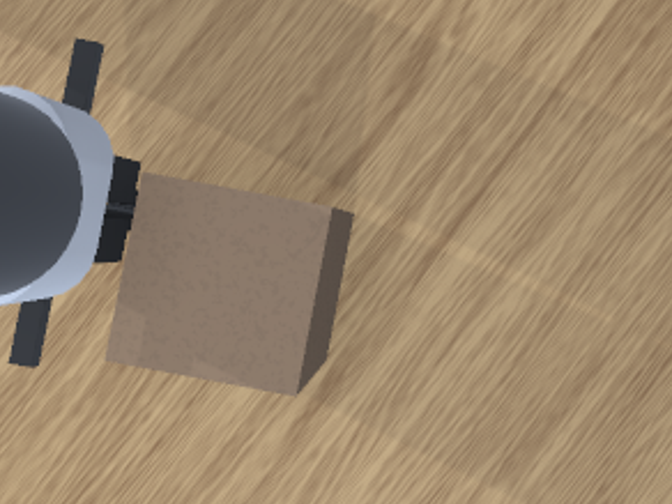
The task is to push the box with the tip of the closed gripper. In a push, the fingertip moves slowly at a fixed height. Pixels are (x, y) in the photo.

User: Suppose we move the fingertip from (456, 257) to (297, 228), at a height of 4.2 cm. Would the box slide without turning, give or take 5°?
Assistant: No
